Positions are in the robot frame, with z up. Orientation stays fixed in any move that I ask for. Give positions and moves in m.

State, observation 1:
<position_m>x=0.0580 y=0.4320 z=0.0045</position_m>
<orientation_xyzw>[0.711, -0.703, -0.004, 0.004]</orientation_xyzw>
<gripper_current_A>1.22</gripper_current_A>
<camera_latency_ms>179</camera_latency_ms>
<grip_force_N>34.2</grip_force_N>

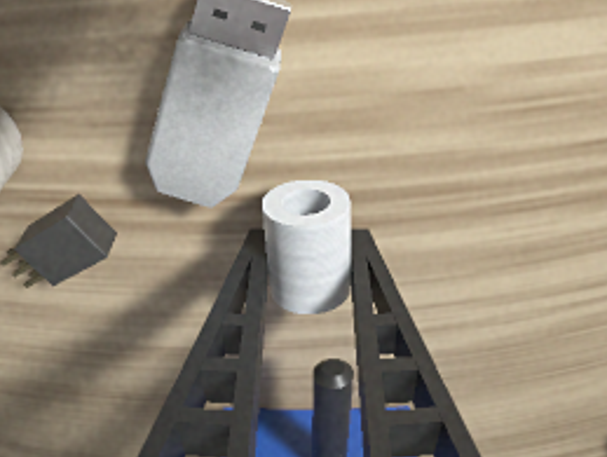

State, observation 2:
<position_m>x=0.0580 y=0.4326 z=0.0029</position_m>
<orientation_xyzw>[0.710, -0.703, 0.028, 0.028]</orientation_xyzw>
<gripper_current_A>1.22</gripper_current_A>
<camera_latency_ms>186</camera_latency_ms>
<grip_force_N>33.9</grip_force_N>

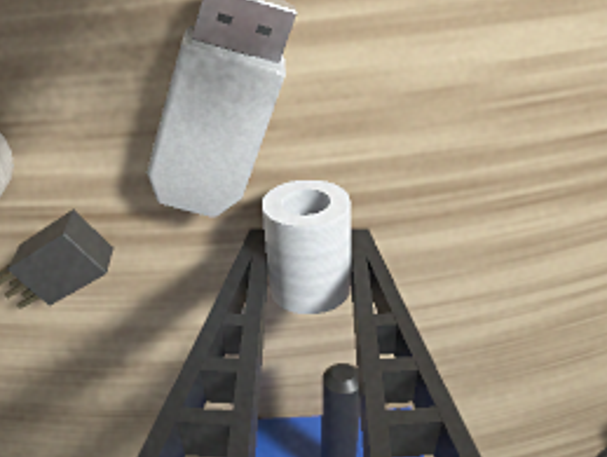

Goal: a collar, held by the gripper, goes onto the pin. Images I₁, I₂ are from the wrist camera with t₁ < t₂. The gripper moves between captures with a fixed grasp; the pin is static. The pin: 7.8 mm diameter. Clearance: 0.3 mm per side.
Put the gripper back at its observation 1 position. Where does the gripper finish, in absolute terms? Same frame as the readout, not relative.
x=0.0580 y=0.4320 z=0.0045
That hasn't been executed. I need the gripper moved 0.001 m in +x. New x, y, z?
x=0.0590 y=0.4326 z=0.0029
